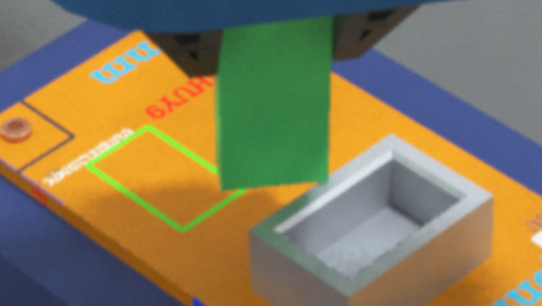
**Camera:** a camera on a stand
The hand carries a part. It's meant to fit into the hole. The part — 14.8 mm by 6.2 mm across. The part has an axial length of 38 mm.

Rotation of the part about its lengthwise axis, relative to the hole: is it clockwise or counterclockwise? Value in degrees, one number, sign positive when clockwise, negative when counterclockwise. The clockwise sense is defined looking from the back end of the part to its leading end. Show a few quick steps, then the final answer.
Across its leading end, its midline runs from [221, 178] to [321, 169]
Matched to the hole, that would run from [234, 197] to [307, 150]
So it's rolled about 36° clockwise
Answer: 36
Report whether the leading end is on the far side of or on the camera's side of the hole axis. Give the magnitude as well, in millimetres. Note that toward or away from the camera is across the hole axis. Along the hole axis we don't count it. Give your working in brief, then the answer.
Leading end at [271, 173], hole at [370, 212]
Gap along the axis ≈ 0.5 mm
Pushed straight in, it lands at [271, 176]
Its miss has a component of 40.0 px away from the camera
Scale that way ≈ 4.87 px/mm
Offset = 40.0 / 4.87 = 8.2 mm
Answer: Far side, 8.2 mm
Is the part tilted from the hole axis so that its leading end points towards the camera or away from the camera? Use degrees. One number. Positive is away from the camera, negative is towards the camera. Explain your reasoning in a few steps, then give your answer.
If it were straight, the part would be seen about 49° from end-on
It's seen about 48° from end-on
Its back end leans 49 - 48 = 1° towards the camera, so its leading end points away from the camera
Answer: 1
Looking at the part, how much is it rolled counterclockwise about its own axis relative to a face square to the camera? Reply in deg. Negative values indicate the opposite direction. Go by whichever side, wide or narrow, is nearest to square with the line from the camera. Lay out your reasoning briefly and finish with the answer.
Across its leading end, its midline runs from [221, 178] to [321, 169]
Square to the camera, that would run from [221, 173] to [322, 173]
So it's rolled about 8° counterclockwise
Answer: 8
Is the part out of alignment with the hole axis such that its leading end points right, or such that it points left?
Left
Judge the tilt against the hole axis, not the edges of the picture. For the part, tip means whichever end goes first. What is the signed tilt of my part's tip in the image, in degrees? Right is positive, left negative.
-2°
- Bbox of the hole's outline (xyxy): [280, 153, 460, 274]
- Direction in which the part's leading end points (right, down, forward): [0.06, 0.73, 0.68]
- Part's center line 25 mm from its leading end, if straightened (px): [263, 29]
